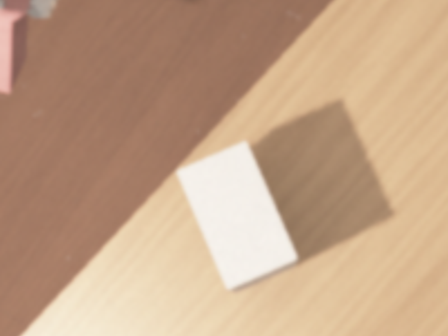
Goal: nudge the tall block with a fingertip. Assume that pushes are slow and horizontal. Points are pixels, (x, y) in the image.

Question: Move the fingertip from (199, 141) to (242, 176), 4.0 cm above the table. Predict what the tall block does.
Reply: It slides, and turns clockwise by about 25° (seen from above).
